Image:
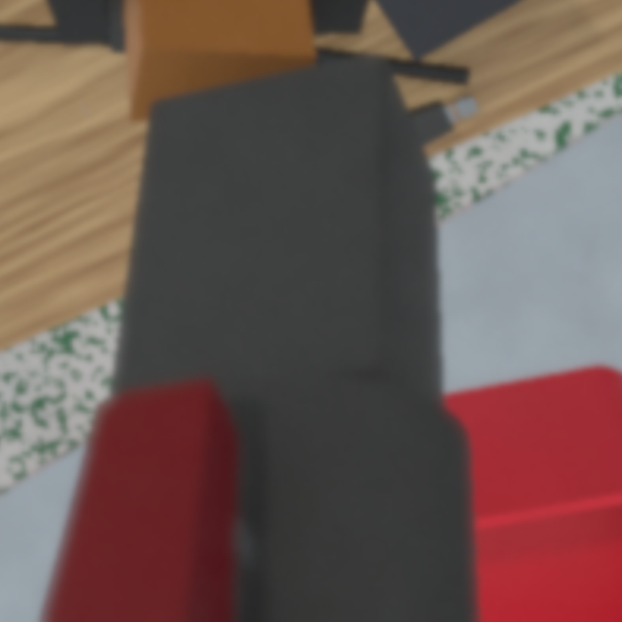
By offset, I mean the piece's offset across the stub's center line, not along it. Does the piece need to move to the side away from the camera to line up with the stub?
No
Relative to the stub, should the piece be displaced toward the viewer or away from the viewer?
Toward the viewer
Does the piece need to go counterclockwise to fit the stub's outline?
No
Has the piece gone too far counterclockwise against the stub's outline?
Yes
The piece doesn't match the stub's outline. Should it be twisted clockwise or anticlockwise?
clockwise
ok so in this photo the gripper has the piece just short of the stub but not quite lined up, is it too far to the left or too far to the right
too far to the right
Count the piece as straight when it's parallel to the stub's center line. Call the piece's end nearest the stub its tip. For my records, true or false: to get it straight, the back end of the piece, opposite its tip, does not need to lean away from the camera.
False
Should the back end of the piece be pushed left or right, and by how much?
Right, 7.0°
